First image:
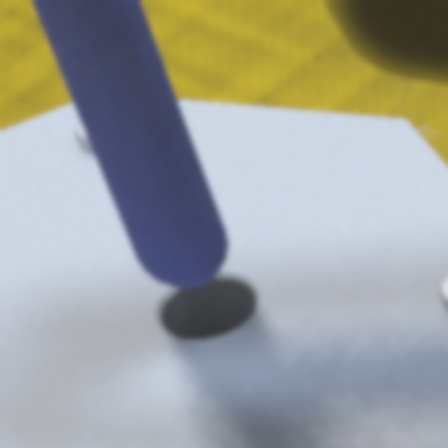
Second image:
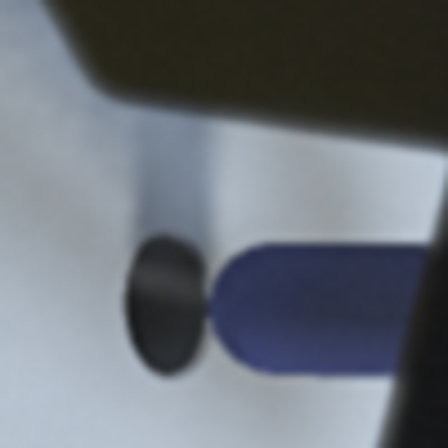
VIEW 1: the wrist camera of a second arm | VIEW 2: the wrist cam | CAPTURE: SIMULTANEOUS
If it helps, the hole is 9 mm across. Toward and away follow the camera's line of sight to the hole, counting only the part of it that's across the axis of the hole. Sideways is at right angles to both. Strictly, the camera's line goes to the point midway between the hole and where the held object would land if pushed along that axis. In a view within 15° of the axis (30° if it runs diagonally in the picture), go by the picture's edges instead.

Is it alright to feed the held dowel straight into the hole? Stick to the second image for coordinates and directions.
Yes. It's lined up and straight, so slide it straight in.
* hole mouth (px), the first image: [207, 305]
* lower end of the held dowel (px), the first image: [194, 276]
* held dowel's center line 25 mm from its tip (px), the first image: [109, 59]
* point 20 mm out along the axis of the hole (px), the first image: [142, 137]
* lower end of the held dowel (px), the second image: [221, 308]
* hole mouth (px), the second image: [171, 306]
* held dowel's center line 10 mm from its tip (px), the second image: [356, 310]
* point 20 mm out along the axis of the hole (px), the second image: [443, 310]
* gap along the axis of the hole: 3.7 mm
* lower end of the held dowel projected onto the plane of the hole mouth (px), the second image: [173, 307]
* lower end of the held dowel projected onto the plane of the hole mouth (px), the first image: [205, 306]
